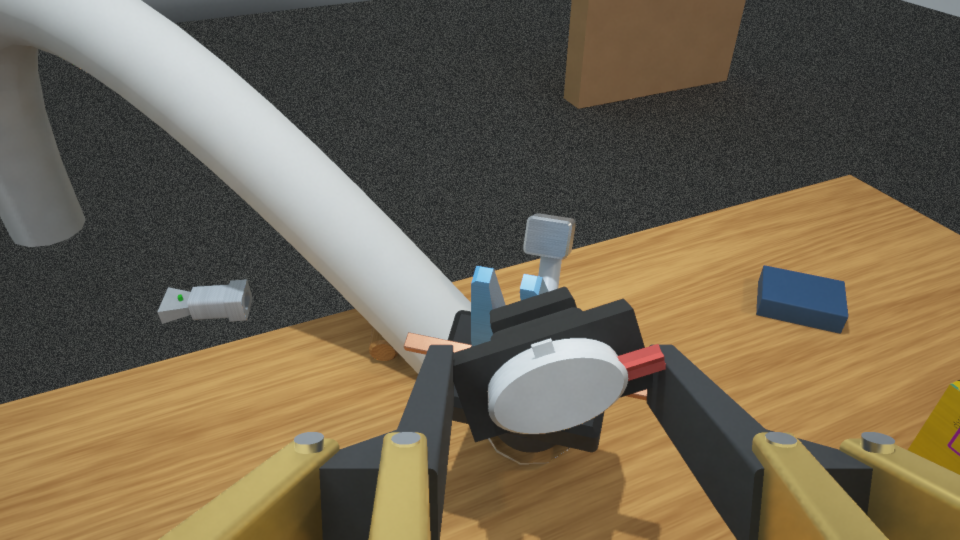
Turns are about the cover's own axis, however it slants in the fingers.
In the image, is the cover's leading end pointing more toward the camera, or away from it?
away

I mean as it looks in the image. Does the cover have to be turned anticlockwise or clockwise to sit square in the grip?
clockwise

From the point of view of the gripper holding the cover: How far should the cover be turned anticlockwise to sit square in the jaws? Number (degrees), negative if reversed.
-18

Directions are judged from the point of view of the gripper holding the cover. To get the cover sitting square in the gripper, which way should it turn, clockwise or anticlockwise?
clockwise
